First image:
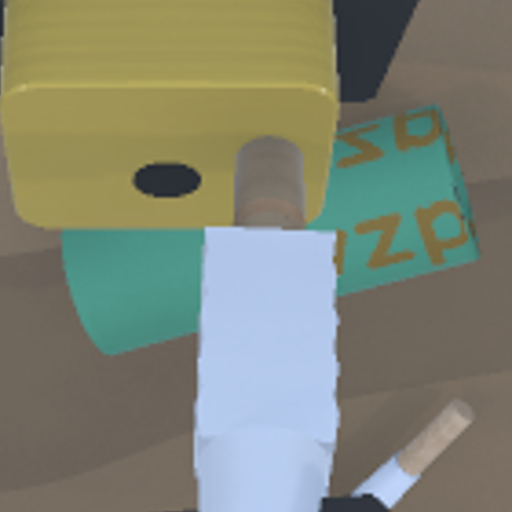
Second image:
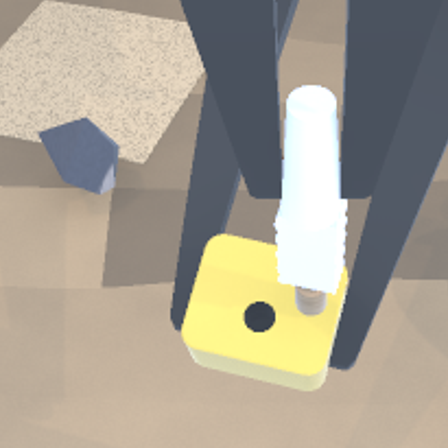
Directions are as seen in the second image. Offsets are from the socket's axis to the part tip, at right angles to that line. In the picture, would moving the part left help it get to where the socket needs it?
Yes

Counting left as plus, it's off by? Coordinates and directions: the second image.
-10.4 mm

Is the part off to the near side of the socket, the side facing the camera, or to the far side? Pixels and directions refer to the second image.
far

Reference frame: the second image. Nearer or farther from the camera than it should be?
farther

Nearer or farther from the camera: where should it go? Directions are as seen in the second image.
nearer

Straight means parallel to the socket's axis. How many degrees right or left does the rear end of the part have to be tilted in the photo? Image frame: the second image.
2° left.

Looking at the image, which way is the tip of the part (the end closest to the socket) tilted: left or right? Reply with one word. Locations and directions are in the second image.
left

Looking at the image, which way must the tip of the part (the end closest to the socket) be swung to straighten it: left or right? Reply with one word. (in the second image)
right

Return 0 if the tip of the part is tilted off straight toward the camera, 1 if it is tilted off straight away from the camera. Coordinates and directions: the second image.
0

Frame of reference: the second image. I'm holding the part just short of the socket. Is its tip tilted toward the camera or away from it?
Toward the camera.
